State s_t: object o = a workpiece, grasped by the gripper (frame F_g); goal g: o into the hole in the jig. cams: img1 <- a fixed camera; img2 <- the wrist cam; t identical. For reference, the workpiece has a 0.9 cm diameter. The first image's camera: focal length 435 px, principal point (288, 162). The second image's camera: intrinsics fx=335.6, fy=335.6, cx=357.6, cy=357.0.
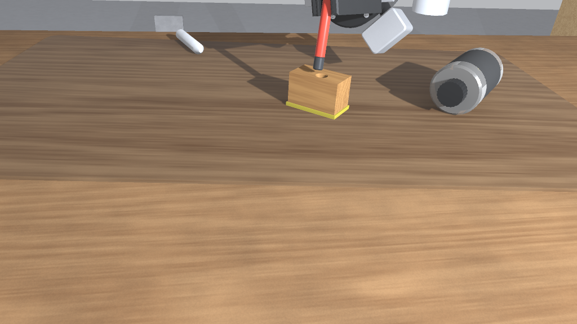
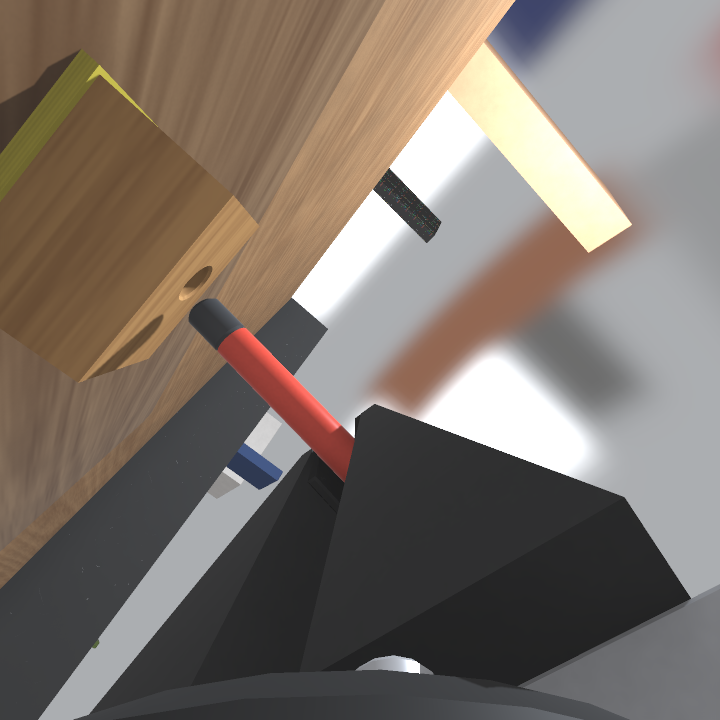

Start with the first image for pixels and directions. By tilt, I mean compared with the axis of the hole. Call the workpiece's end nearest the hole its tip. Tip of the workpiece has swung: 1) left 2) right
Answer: 1
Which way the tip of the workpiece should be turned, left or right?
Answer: It should be turned to the right.
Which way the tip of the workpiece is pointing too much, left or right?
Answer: It points too much to the left.
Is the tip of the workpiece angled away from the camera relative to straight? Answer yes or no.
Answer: no
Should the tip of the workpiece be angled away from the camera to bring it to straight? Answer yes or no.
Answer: yes
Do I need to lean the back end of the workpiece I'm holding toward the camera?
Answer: Yes.
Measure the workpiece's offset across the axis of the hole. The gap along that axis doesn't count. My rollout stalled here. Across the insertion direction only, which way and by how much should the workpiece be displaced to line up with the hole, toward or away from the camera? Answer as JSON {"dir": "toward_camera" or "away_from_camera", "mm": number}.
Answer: {"dir": "toward_camera", "mm": 1.4}
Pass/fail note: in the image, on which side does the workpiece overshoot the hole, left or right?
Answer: Left
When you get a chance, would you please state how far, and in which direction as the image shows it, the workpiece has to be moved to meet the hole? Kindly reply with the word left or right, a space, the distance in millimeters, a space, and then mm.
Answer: right 4.0 mm
